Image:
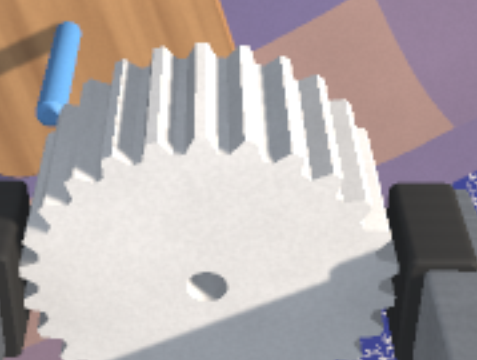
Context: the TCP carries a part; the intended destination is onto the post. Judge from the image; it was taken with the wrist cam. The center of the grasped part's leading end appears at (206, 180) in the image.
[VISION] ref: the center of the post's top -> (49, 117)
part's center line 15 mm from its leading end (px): (206, 252)
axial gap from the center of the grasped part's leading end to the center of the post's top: 18.9 mm
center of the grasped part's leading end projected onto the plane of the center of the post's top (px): (202, 117)
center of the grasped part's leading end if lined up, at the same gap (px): (35, 180)
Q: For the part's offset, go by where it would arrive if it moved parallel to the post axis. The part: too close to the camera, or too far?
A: Too close
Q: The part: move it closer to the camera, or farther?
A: Farther
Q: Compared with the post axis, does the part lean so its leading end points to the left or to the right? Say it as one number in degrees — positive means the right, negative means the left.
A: 1
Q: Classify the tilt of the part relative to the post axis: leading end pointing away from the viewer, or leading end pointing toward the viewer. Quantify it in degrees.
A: 7 degrees toward
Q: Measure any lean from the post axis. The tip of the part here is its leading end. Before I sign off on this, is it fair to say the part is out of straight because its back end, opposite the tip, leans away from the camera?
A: Yes
